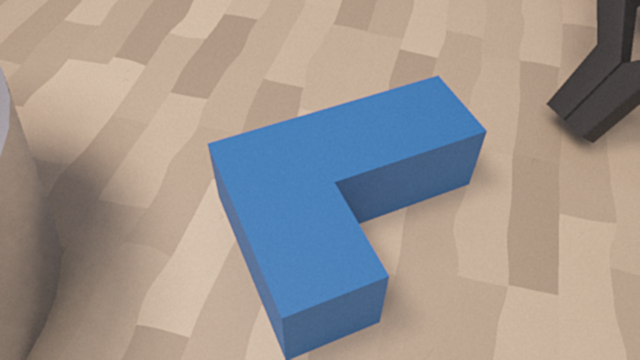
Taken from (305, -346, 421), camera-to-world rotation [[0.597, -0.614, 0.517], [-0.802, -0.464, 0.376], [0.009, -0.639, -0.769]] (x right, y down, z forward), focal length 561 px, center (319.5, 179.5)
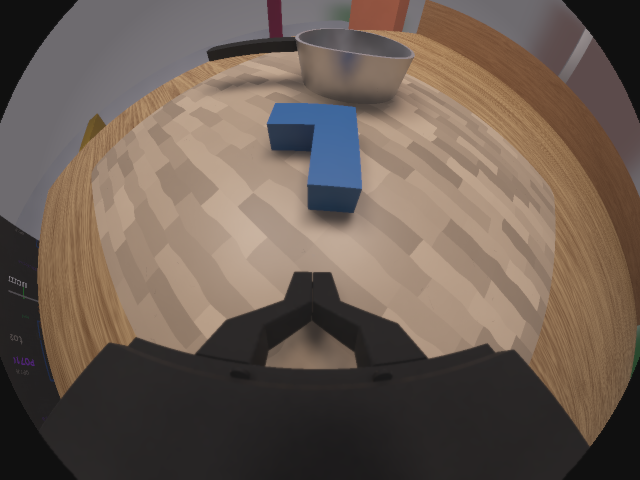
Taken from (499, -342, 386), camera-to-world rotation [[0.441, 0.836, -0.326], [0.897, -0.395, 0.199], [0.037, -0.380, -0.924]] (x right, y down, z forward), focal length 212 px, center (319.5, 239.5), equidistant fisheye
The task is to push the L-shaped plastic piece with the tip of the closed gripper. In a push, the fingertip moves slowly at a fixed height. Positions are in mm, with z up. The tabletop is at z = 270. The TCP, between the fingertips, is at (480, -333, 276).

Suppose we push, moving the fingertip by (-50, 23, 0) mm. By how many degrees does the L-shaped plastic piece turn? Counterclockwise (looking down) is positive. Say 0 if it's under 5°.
0
